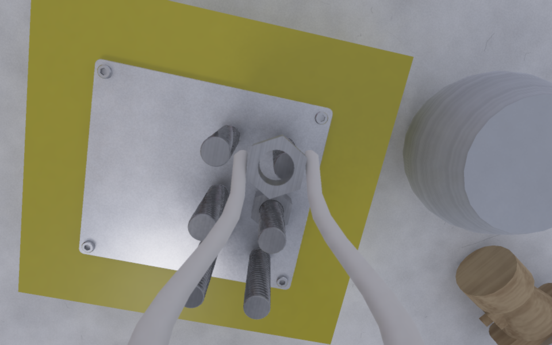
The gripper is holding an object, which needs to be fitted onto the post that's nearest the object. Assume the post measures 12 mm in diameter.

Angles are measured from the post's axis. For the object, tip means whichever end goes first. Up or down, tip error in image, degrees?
Down 4.3°

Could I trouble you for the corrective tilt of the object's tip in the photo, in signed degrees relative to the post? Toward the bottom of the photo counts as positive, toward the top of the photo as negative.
-4.3°

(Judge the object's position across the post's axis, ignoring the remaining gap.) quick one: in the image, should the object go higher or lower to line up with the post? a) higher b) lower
b

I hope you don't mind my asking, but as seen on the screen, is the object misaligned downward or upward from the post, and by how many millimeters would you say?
Upward, 2.2 mm

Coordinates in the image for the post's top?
(288, 166)

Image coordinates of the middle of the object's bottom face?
(276, 163)

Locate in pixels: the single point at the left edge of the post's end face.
(273, 167)

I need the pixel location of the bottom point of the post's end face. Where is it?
(288, 181)

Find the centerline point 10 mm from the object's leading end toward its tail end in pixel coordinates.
(276, 167)

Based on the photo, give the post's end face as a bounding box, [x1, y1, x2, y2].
[273, 152, 303, 181]

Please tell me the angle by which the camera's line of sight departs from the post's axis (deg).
13.3°

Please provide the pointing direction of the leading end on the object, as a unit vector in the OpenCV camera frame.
[0.00, -0.15, 0.99]

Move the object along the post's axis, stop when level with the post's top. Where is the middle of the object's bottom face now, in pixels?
(275, 161)
